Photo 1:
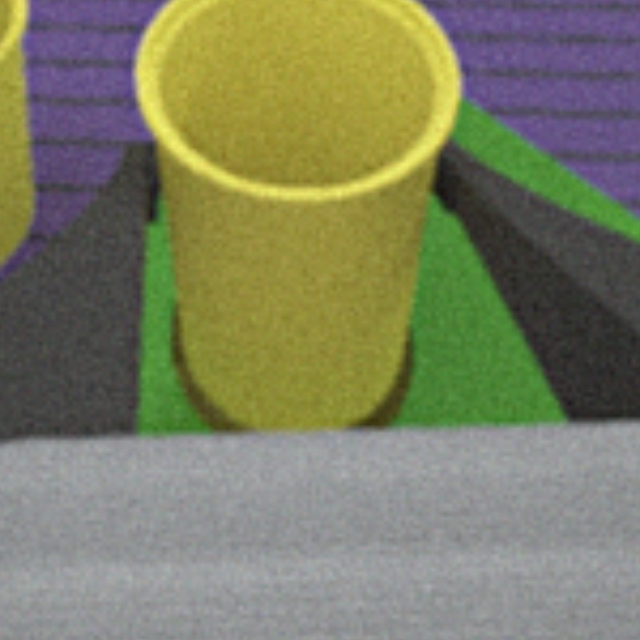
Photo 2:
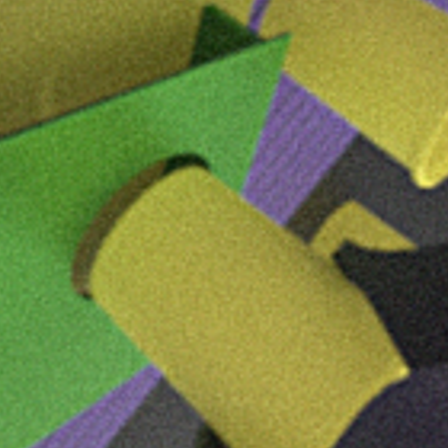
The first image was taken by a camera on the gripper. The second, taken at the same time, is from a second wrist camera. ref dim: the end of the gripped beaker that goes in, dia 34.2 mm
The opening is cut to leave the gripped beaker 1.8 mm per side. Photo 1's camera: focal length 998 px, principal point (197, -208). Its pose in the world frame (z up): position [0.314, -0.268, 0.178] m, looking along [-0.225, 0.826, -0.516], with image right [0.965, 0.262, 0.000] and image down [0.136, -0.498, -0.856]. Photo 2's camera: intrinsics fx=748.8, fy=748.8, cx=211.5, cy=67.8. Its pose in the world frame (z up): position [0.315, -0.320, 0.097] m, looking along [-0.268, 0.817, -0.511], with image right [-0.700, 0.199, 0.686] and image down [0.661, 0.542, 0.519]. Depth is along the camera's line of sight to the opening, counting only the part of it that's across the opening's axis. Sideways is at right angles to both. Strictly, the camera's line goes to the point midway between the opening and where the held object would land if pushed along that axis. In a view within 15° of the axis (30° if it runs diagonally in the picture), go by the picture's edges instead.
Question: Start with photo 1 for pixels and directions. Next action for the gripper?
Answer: Tilt the gripped beaker's back end 2 deg to the right, pivoting on its leading end. Then slide it straight in.
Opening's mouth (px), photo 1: (290, 334)
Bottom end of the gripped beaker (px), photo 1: (291, 321)
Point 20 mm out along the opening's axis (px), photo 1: (297, 255)
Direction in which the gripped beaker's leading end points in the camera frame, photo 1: [0.04, 0.87, 0.50]
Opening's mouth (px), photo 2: (145, 227)
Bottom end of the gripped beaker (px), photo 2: (155, 237)
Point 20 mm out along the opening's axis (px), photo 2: (211, 292)
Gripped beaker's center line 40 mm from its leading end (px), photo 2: (306, 371)
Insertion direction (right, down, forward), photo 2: [-0.69, -0.52, 0.51]
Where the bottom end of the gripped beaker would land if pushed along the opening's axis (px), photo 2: (146, 227)
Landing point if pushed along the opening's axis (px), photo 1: (290, 332)
